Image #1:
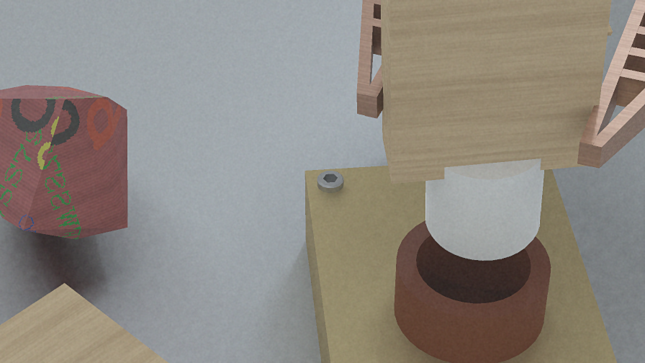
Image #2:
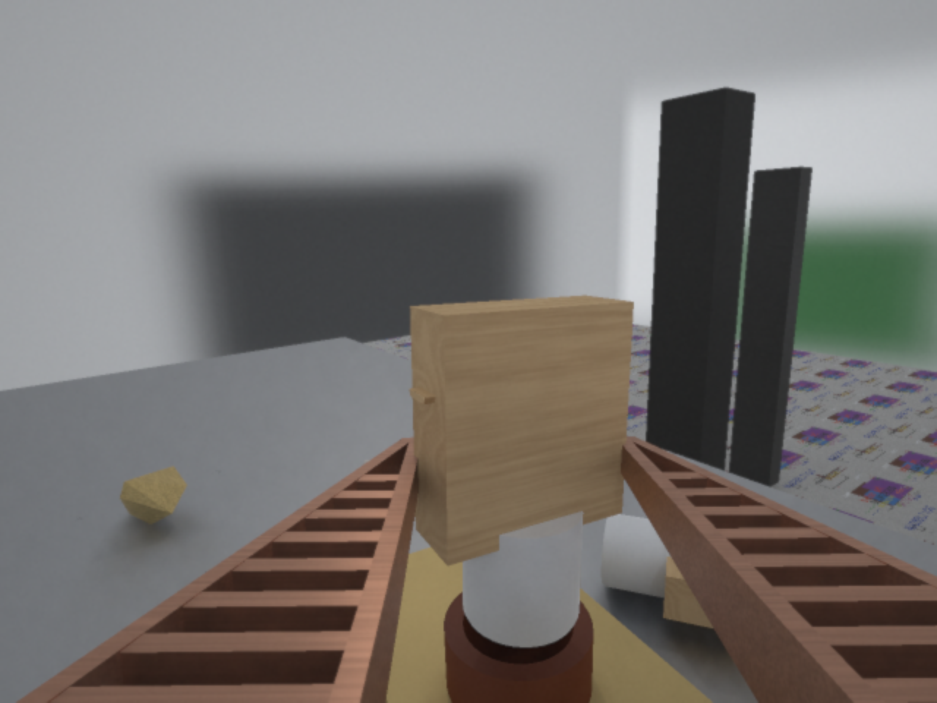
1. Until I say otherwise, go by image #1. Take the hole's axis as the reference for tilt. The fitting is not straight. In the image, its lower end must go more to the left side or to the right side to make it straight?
left
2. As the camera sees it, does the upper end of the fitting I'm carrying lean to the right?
No
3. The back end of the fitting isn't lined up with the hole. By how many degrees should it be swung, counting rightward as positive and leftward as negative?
+2°
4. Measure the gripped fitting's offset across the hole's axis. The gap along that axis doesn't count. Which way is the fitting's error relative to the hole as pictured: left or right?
Right
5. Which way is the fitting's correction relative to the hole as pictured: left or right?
Left
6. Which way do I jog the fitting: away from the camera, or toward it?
toward
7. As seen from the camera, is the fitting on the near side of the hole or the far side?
far
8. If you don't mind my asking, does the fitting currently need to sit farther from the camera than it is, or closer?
closer
